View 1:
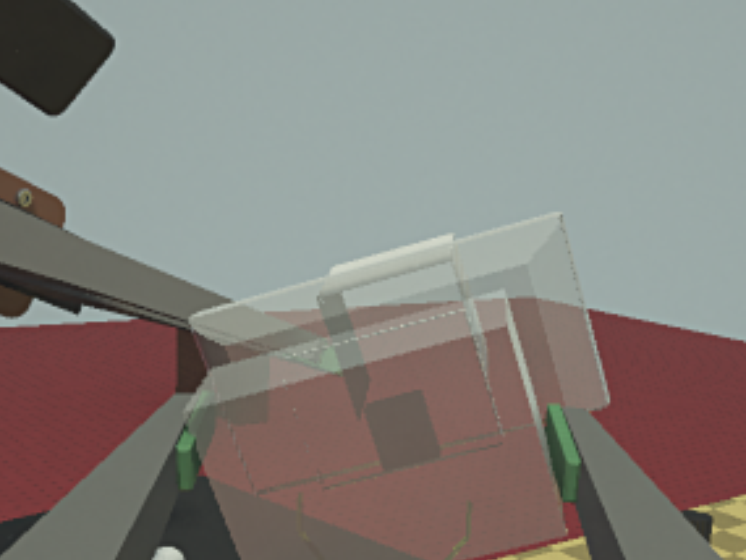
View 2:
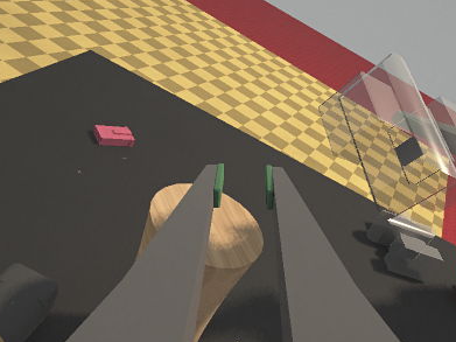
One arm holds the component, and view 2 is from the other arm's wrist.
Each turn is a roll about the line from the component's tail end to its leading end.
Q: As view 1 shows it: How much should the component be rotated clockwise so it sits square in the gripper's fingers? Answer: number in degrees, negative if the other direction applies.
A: 19

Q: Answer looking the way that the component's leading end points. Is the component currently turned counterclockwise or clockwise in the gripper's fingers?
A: counterclockwise

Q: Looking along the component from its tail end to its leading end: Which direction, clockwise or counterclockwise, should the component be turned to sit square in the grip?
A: clockwise

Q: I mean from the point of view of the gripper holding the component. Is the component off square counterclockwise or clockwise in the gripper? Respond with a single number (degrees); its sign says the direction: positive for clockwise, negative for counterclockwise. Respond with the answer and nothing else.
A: -19
